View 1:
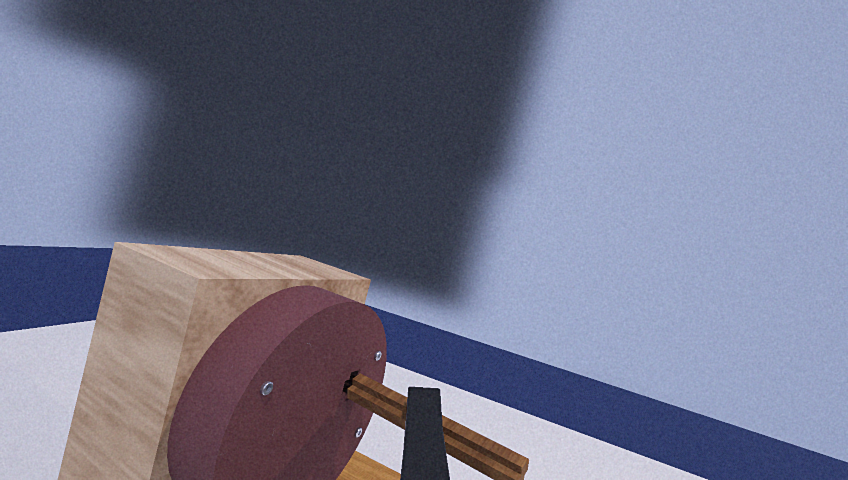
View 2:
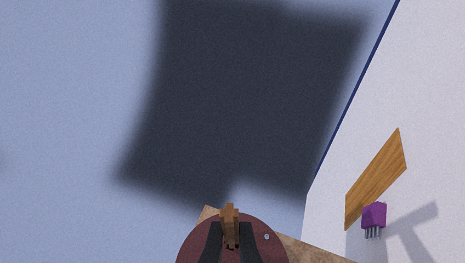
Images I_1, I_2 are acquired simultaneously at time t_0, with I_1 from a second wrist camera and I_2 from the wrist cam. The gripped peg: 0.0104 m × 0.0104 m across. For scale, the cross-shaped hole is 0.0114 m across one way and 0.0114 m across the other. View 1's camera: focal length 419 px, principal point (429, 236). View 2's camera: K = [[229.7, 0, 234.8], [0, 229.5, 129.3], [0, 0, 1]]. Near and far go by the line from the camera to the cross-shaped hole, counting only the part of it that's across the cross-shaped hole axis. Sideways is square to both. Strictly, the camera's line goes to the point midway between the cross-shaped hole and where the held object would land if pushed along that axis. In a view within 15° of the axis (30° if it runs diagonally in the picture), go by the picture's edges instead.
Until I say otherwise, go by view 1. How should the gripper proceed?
Tilt the gripped peg's tail end 4° farther from the camera, pivoting on its tip. Twist it 20° clockwise, as seen from its tail end. Then slide it straight in.
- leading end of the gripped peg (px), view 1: (355, 386)
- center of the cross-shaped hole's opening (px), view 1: (352, 385)
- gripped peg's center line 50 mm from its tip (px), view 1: (462, 443)
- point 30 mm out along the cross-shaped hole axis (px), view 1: (414, 415)
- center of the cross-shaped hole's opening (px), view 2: (232, 242)
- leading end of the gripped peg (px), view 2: (232, 241)
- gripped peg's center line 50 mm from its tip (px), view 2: (230, 223)
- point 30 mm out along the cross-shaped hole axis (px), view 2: (232, 229)
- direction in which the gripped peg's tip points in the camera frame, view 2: [0.02, 0.60, 0.80]
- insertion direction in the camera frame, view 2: [-0.02, 0.65, 0.76]
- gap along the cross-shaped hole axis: 1.6 mm
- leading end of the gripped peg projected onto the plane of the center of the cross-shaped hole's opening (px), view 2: (232, 241)
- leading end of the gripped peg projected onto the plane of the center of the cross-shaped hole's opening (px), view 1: (352, 385)
